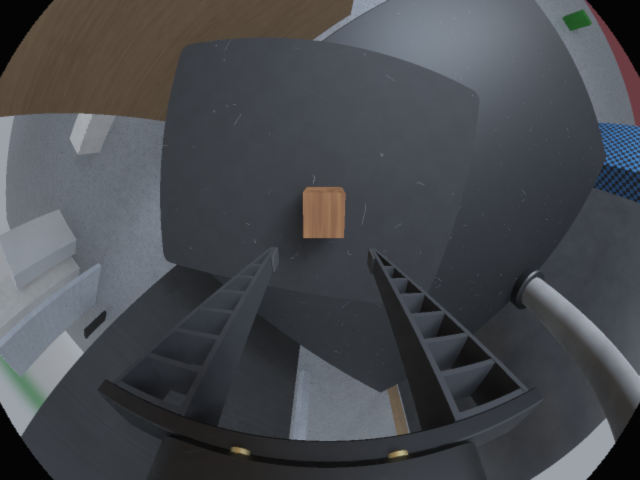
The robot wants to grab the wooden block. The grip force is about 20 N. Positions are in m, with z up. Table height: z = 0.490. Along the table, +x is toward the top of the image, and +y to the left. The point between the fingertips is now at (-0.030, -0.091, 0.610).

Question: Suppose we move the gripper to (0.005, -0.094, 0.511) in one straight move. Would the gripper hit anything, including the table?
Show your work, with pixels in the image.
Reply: Path of the gripper's tip: (323, 255) to (326, 188)
Height above the table: 0.120 m to 0.021 m
Nothing is in the way.
Answer: No
